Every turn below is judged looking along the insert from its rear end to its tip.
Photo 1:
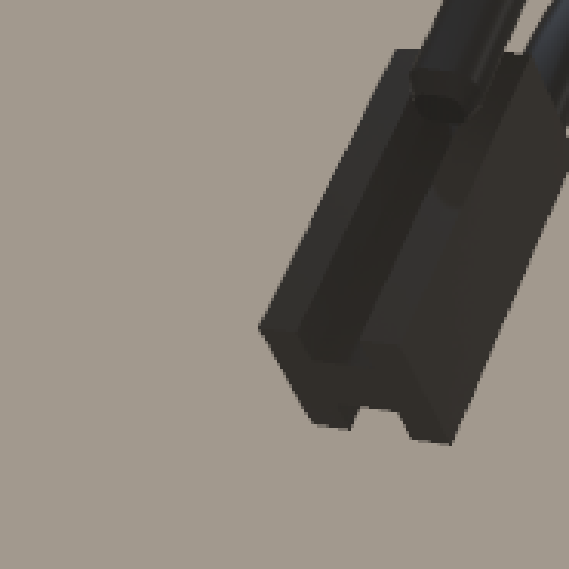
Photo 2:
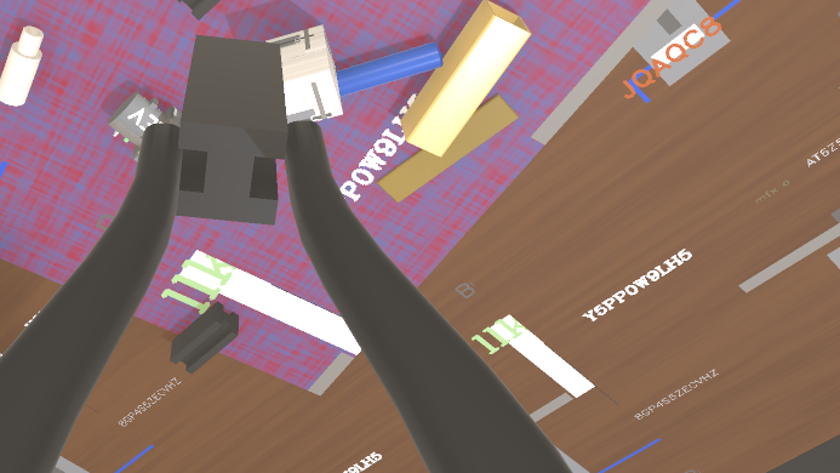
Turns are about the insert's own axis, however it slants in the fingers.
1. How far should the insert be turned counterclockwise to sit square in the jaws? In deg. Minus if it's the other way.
7

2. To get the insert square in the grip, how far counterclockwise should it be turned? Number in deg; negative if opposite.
7
